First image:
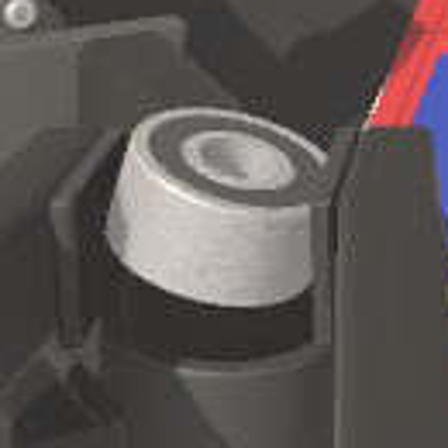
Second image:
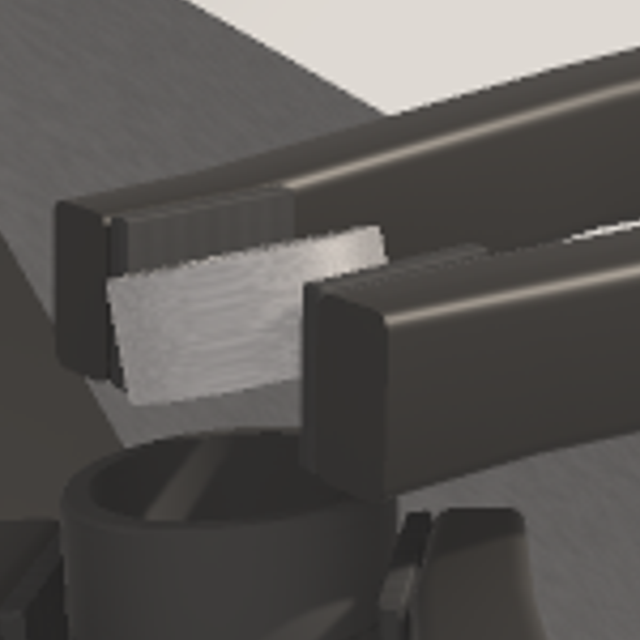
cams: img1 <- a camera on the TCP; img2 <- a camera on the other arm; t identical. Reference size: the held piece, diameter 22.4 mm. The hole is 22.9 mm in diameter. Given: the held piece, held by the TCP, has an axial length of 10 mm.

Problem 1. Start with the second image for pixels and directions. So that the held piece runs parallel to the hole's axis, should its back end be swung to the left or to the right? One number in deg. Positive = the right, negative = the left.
+8

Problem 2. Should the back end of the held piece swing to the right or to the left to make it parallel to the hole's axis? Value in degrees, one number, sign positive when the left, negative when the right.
-8

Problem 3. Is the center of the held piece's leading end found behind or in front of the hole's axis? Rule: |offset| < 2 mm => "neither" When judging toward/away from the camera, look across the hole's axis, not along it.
neither

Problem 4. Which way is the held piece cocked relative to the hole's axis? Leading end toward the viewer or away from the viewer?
Toward
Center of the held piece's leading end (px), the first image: (212, 244)
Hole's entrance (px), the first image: (231, 304)
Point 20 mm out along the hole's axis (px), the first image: (242, 130)
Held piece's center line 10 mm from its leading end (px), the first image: (239, 159)
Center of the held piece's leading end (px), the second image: (268, 371)
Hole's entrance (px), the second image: (230, 473)
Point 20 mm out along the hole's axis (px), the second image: (216, 237)
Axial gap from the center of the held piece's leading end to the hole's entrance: 8 mm
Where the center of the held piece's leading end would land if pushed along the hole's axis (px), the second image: (273, 468)
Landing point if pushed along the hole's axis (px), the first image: (207, 316)

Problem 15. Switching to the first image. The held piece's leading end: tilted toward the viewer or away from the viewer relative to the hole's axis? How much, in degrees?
Away, 2°
